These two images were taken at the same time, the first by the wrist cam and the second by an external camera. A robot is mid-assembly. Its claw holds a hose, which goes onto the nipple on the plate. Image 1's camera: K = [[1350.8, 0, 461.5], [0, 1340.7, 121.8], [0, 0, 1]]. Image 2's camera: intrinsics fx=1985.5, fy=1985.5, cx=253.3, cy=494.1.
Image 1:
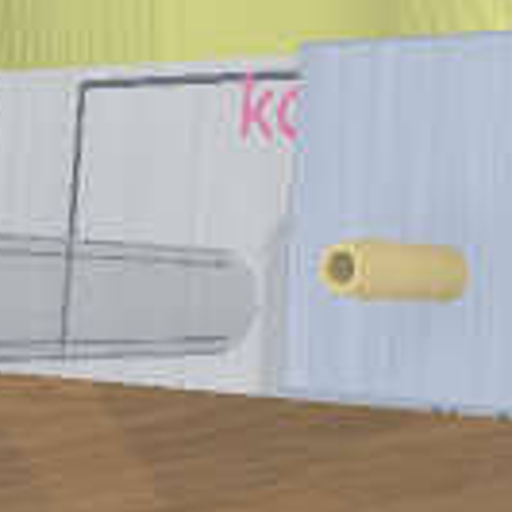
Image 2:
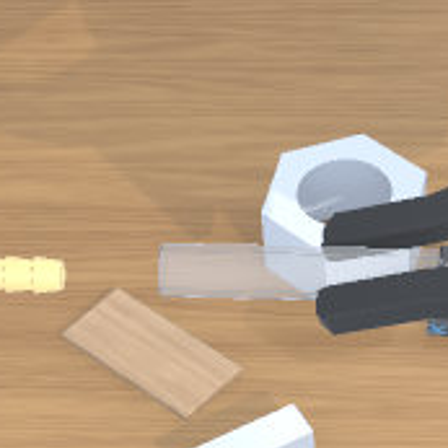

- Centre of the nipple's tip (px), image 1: [341, 267]
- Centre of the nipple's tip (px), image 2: [62, 275]
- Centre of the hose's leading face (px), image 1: [215, 301]
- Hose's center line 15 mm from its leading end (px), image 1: [82, 299]
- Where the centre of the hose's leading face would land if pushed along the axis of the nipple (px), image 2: [66, 267]
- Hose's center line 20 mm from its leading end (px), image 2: [282, 272]
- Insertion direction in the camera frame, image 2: [-0.99, -0.04, 0.10]

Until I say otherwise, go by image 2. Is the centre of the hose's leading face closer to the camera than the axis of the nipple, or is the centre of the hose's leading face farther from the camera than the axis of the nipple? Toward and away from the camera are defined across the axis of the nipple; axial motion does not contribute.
Farther

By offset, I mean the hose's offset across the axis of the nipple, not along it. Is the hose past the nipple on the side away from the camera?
Yes
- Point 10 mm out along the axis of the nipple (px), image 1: [275, 263]
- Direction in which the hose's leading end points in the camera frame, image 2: [-0.99, -0.04, 0.10]
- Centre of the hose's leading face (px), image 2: [161, 269]
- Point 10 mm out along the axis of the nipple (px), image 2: [123, 277]
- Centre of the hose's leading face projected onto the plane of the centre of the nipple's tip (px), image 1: [325, 303]
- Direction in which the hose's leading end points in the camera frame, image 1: [0.48, 0.13, 0.87]
